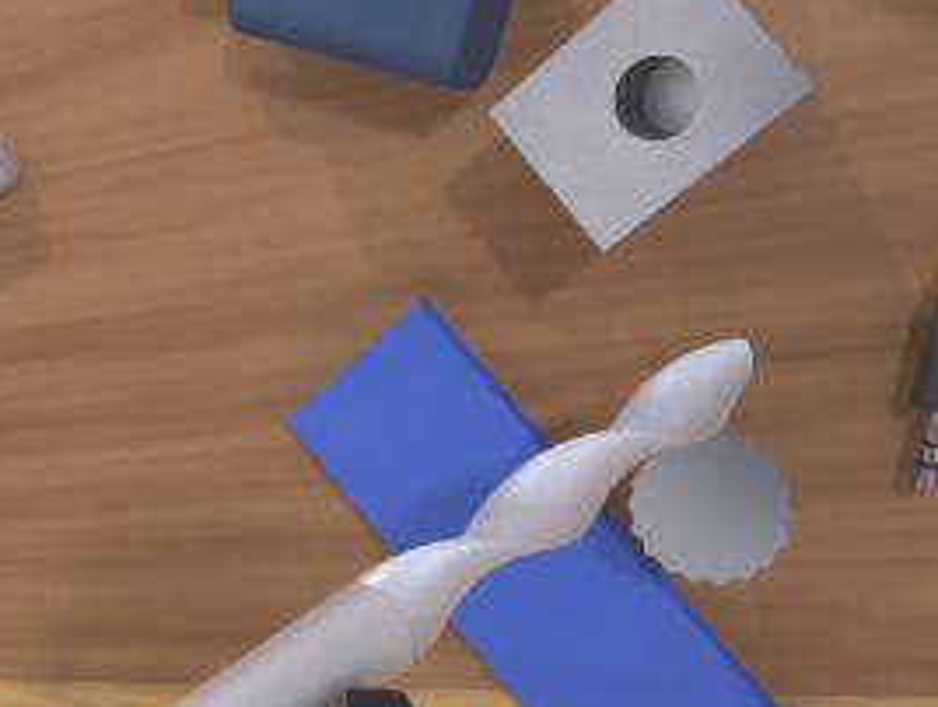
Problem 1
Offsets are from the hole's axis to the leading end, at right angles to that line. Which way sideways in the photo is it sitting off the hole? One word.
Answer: right
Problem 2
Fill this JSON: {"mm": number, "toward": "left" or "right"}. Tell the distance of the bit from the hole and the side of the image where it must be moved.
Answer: {"mm": 13.8, "toward": "left"}
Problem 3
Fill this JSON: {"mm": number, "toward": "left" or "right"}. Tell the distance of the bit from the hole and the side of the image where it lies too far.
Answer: {"mm": 13.8, "toward": "right"}
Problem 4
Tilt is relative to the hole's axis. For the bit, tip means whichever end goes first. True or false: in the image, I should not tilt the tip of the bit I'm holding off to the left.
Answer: False
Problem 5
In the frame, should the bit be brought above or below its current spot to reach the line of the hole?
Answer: Above
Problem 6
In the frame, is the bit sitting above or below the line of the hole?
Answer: Below
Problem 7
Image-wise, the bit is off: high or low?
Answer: Low
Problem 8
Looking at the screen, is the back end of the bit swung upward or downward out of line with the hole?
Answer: downward
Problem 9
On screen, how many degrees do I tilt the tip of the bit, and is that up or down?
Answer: 18.1°, down
